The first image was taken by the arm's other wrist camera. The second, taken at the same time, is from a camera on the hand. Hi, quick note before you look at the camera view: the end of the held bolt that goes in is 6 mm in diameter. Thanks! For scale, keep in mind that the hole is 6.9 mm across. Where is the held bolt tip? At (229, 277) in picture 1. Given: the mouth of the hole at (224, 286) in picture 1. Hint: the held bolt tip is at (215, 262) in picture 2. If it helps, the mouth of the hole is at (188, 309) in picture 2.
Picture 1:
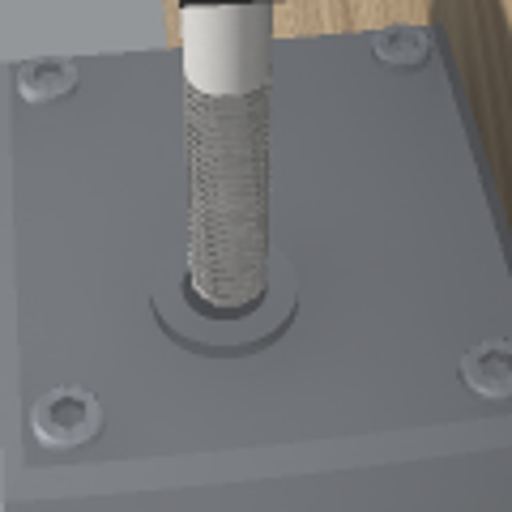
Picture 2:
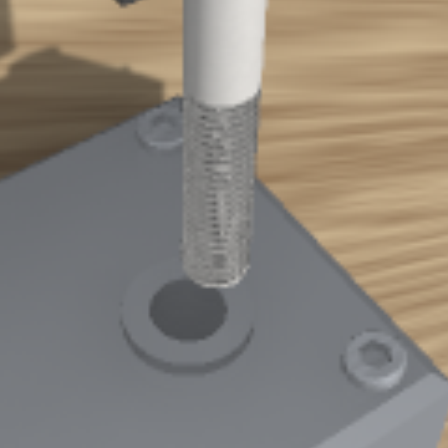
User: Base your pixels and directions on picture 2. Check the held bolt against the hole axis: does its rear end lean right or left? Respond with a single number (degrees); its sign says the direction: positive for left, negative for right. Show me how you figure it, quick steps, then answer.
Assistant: Tip at (215, 262)
30 mm back along its center line: (224, 6)
If it were straight, that would be at (224, 6)
The difference has a component of 0.0 px right
At about 14.15 px/mm, that's 0.0 / 14.15 = 0.0 mm
Its rear end leans asin(0.0 / 30) = 0° that way
=> 0
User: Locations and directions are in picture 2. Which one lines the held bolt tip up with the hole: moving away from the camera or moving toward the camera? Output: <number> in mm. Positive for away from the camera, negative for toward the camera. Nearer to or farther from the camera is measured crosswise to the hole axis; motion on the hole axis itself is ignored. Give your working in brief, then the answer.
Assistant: Picture 2: tip at (215, 262), hole at (188, 309)
Picture 1: tip at (229, 277), hole at (224, 286)
Let g be the gap along the axis, d the offset away from picture 2's camera, and s the offset to the right in picture 2
s ≈ 2.3 mm
In picture 2 it looks 4.1 mm out along the axis: 0.57 g + 0.82 d - 0.01 s = 4.1
In picture 1 it looks 0.7 mm out along the axis: 0.61 g - 0.39 d - 0.69 s = 0.7
Solving: g = 4.8 mm, d = 1.7 mm
=> -1.7
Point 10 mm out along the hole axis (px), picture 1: (223, 206)
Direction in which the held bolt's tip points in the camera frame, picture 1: [0.01, 0.77, 0.63]
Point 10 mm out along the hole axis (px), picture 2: (189, 241)
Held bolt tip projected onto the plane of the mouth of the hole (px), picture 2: (214, 294)
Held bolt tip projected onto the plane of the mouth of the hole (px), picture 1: (229, 314)
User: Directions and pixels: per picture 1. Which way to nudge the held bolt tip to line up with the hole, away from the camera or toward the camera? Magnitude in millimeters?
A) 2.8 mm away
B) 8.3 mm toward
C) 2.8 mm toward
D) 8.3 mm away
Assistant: A
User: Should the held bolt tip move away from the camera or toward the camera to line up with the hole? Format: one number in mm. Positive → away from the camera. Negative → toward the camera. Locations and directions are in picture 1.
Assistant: +2.8
